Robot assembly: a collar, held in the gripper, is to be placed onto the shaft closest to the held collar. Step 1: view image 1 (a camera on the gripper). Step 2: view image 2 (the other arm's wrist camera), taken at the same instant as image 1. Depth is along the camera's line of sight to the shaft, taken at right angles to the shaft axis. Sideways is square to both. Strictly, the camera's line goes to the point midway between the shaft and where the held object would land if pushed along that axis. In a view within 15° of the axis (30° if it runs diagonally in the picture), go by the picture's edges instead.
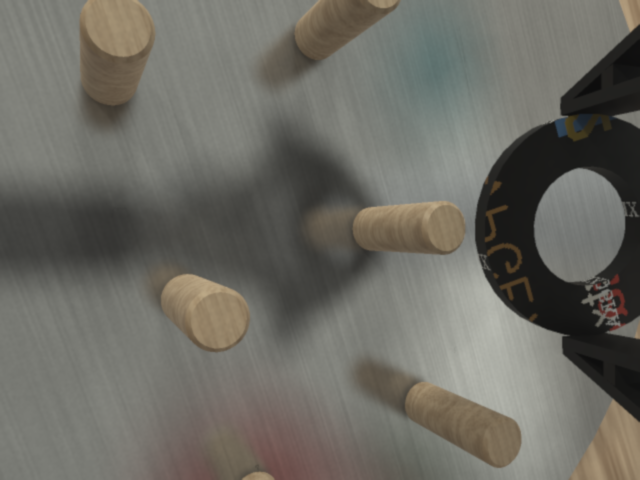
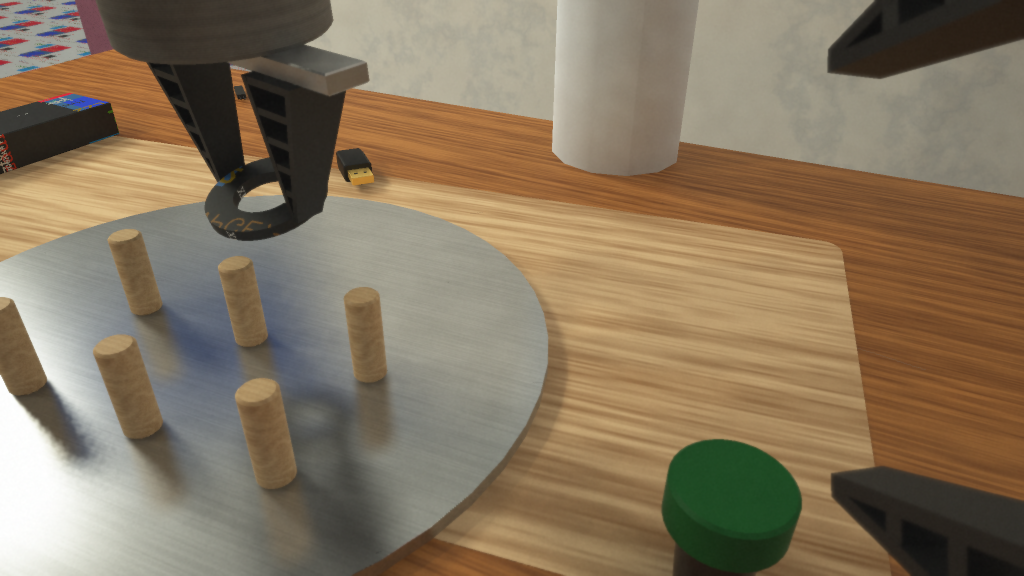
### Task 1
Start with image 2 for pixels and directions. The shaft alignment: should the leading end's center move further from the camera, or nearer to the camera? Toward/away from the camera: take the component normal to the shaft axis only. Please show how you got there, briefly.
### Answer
Image 2: leading end at [269, 201], shaft at [235, 262]
Image 1: leading end at [574, 225], shaft at [446, 227]
Let g be the gap along the axis, d the offset away from image 2's camera, and s the offset to the right in image 2
s ≈ 15.4 mm
In image 2 it looks 19.1 mm out along the axis: 0.88 g + 0.47 d - 0.02 s = 19.1
In image 1 it looks -0.2 mm across the axis (down is positive): -0.88 d + 0.47 s = -0.2
Solving: g = 17.5 mm, d = 8.5 mm
Answer: Nearer
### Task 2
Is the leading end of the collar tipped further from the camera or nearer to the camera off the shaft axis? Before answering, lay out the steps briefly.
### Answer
If it were straight, the collar would be seen about 66° from end-on
It's seen about 56° from end-on
Its rear end leans 66 - 56 = 10° nearer to the camera, so its leading end points further from the camera
Answer: Further
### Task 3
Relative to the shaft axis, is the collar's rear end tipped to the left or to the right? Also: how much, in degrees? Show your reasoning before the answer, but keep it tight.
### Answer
Leading end at [269, 201]
10 mm back along its center line: [259, 178]
If it were straight, that would be at [264, 174]
The difference has a component of 6.2 px to the left
At about 3.05 px/mm, that's 6.2 / 3.05 = 2.0 mm
Its rear end leans asin(2.0 / 10) = 12° that way, so its leading end points to the right
Answer: Left, 12°
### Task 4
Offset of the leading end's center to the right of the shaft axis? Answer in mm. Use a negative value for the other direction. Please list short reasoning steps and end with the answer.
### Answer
Leading end at [269, 201], shaft at [235, 262]
Gap along the axis ≈ 17.5 mm
Pushed straight on, it lands at [277, 244]
Its miss has a component of 45.4 px to the right
Scale that way ≈ 2.95 px/mm
Offset = 45.4 / 2.95 = 15.4 mm
Answer: 15.4
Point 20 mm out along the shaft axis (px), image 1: [516, 226]
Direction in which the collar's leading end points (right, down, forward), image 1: [-0.16, -0.07, 0.98]
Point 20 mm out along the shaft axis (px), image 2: [223, 211]
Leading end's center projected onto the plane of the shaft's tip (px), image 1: [509, 226]
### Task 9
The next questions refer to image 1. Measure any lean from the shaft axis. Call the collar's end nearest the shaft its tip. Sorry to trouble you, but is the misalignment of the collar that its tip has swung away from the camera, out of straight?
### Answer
Yes
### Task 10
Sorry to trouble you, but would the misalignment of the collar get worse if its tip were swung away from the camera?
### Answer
Yes
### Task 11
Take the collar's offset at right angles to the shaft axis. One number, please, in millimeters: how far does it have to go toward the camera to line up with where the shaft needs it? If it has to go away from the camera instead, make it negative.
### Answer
+17.5 mm
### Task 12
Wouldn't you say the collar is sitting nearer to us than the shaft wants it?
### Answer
No
